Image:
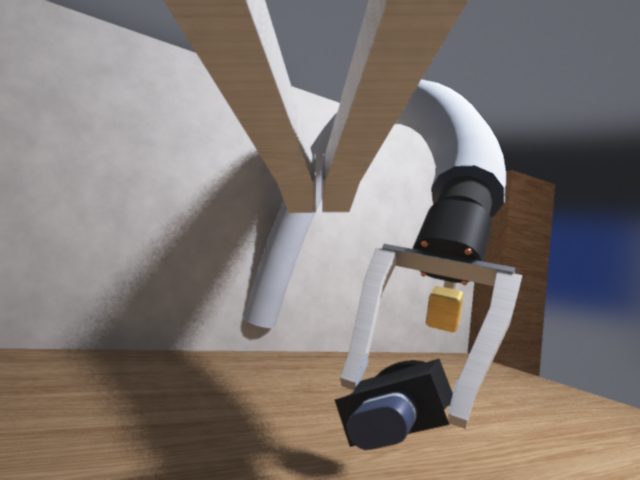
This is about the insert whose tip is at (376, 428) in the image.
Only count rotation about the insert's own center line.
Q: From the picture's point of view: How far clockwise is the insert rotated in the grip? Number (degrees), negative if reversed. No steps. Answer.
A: -32

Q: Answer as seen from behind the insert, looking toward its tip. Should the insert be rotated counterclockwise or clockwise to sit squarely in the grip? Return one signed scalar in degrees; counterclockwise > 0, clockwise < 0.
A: 32

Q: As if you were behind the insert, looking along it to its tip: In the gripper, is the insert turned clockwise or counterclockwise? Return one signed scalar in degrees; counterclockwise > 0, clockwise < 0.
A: -32
